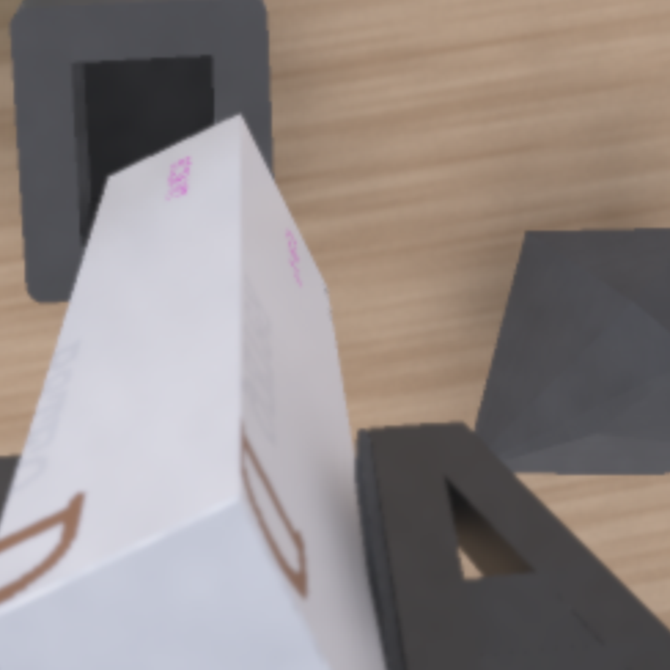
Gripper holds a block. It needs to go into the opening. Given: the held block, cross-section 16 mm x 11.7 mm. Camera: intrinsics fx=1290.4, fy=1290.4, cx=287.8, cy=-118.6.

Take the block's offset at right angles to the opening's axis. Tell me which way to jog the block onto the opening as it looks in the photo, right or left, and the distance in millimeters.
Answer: Left, 6.2 millimeters
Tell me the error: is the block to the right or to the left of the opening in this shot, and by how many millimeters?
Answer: To the right, 6.2 millimeters
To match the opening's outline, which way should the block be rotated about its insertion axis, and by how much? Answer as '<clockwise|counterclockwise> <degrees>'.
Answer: clockwise 24
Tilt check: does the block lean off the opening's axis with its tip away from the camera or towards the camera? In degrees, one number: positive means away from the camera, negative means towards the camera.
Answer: +1
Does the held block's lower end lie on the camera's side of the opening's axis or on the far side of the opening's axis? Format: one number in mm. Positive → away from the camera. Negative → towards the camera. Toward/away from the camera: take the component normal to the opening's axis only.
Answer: +3.2
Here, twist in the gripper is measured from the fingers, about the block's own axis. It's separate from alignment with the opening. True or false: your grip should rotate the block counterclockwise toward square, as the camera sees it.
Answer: False
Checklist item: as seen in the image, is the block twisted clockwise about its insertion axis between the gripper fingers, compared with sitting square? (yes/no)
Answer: No
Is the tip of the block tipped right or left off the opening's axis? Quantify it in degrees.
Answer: right, 2°
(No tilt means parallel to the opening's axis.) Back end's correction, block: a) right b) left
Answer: a
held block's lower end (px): (218, 231)
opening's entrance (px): (146, 151)
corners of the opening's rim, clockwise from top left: (70, 62), (212, 54), (219, 237), (80, 246)
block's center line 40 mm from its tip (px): (205, 527)
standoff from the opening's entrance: 10.8 mm
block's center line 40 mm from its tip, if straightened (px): (239, 535)
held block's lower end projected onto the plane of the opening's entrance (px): (215, 185)
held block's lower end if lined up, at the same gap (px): (142, 193)
